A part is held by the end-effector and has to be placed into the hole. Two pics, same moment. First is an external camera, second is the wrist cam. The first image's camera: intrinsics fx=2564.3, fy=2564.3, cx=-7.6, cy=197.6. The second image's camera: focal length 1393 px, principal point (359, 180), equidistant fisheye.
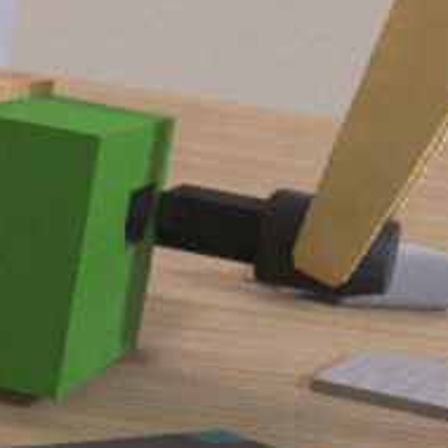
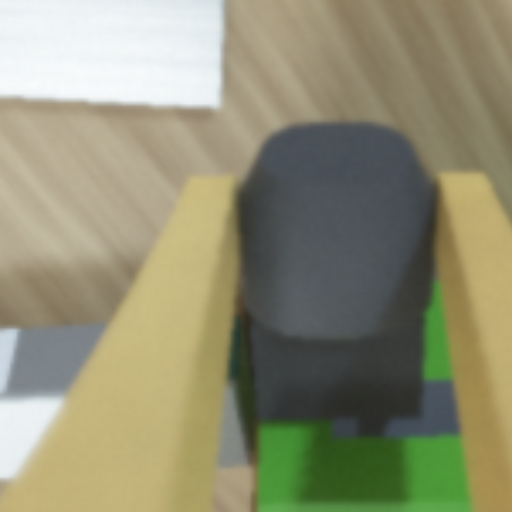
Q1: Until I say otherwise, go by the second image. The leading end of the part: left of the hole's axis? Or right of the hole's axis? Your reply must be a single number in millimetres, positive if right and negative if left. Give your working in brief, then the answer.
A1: Tip at (339, 394), hole at (415, 407)
Gap along the axis ≈ 2.6 mm
Pushed straight in, it lands at (339, 409)
Its miss has a component of 75.8 px left
Scale that way ≈ 8.67 px/mm
Offset = 75.8 / 8.67 = 8.7 mm
So: -8.7
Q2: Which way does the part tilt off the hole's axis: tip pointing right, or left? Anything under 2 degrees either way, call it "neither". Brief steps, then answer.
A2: Tip at (339, 394)
30 mm back along its center line: (336, 186)
If it were straight, that would be at (336, 186)
The difference has a component of 0.0 px right
At about 10.01 px/mm, that's 0.0 / 10.01 = 0.0 mm
Its tail end leans asin(0.0 / 30) = 0° that way
So: neither
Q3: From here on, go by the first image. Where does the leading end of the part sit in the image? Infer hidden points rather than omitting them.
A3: (166, 214)
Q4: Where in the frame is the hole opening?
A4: (138, 216)
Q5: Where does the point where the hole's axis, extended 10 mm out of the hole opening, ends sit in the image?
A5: (204, 229)
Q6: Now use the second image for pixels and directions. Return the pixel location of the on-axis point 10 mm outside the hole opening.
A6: (417, 346)
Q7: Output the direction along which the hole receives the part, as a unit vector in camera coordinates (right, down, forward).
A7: [0.00, 0.79, 0.61]
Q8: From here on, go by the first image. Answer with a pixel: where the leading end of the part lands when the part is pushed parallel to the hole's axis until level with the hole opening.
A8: (149, 211)
